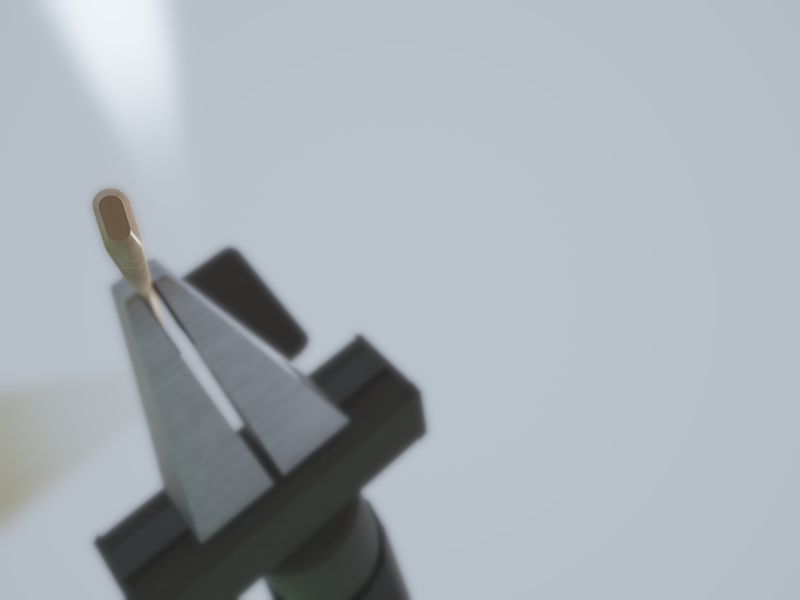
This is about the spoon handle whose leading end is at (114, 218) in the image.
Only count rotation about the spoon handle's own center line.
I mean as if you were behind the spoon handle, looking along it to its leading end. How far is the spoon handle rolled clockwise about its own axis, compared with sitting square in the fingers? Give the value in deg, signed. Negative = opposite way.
-19.3

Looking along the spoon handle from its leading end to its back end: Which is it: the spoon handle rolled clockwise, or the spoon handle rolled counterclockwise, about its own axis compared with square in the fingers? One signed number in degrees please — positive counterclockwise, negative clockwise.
-19.3

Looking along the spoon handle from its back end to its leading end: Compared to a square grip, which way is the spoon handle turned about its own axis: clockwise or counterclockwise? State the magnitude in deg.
counterclockwise, 19.3°

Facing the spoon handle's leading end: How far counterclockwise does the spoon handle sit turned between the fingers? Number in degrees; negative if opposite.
-19.3
